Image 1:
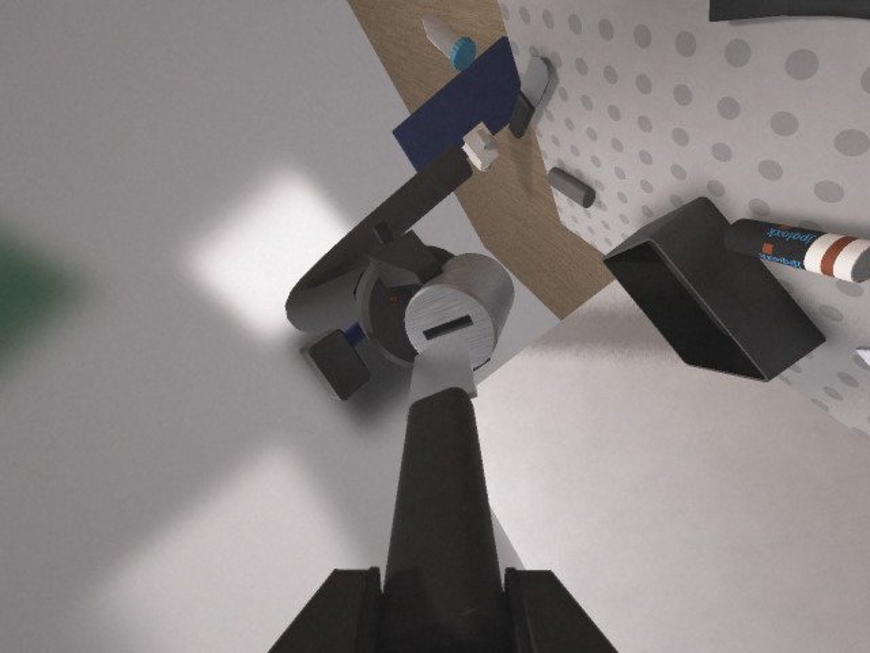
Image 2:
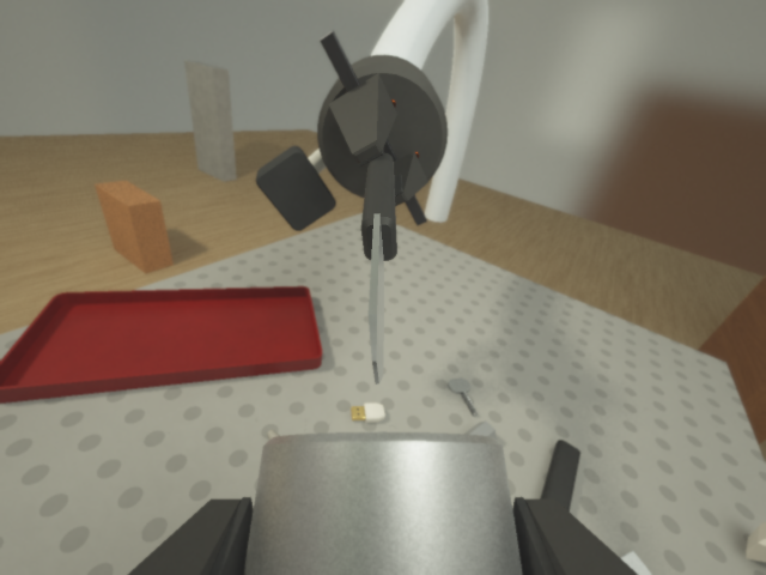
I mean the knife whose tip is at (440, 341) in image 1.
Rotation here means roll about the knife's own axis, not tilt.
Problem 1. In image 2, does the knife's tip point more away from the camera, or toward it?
Toward
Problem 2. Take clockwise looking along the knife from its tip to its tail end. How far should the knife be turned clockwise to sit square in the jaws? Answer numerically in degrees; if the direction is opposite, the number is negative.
-24
